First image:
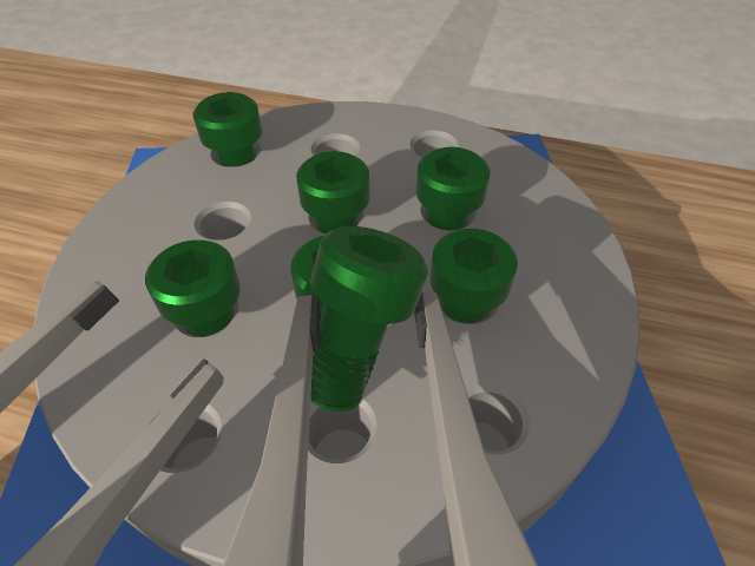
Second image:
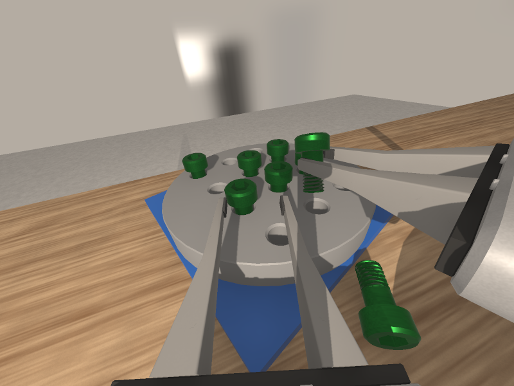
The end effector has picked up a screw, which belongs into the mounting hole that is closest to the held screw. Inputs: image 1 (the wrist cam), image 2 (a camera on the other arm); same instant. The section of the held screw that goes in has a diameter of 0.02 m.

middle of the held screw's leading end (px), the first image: (331, 391)
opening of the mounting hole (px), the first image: (338, 426)
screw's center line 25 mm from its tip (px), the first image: (352, 327)
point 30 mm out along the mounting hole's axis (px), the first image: (332, 381)
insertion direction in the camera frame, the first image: [0.00, 0.64, 0.76]
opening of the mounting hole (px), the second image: (316, 205)
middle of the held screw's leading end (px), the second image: (313, 191)
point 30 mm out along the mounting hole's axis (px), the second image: (320, 179)
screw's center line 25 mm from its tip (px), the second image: (312, 164)
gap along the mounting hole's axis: 15.5 mm
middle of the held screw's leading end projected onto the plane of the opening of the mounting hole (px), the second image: (312, 204)
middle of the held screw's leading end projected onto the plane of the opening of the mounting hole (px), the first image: (335, 413)
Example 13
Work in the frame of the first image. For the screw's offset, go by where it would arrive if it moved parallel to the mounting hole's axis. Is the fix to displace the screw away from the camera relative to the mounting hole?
No
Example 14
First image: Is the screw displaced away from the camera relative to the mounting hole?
Yes
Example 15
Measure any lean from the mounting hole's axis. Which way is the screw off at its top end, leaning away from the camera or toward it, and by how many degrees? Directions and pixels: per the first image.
Away from the camera, 19°
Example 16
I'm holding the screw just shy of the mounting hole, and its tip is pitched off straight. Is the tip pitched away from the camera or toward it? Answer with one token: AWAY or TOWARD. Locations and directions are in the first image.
TOWARD
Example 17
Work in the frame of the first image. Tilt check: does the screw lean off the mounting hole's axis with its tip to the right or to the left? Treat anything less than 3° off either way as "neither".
left
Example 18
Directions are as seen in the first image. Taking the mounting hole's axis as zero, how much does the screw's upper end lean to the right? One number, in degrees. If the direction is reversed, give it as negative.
20
